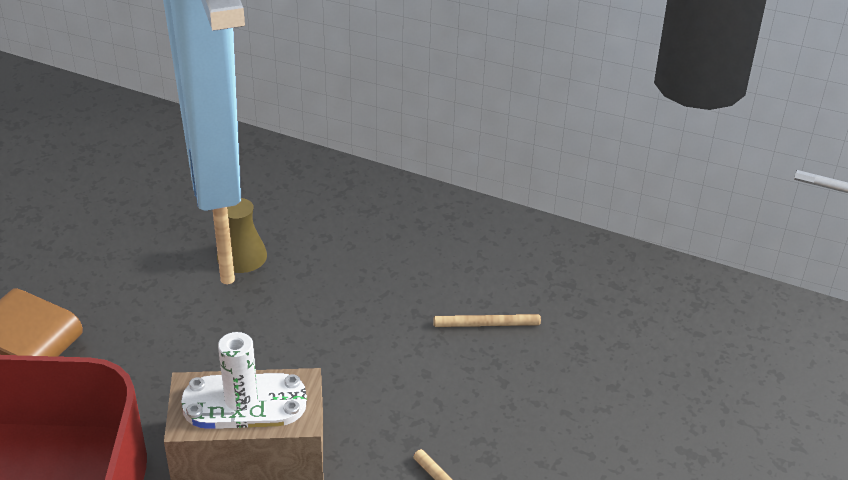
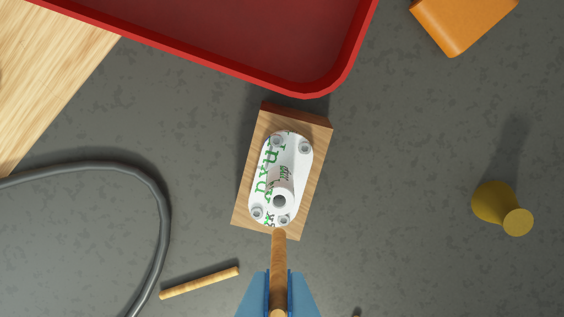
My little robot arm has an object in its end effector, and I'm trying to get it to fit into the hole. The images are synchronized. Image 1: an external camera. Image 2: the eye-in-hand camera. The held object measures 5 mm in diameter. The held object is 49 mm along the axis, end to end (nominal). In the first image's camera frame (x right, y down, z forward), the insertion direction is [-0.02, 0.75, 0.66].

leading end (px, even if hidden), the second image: (279, 233)
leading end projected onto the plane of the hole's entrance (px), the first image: (234, 343)
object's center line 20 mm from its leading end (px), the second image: (278, 261)
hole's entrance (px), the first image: (235, 343)
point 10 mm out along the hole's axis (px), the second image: (279, 210)
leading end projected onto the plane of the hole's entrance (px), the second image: (279, 200)
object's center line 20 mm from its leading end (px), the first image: (223, 238)
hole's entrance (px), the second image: (279, 201)
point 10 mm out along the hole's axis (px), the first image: (233, 324)
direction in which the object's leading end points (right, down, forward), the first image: [-0.02, 0.75, 0.66]
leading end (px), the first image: (227, 280)

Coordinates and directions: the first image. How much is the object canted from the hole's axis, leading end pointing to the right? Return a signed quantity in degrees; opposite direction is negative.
0.0
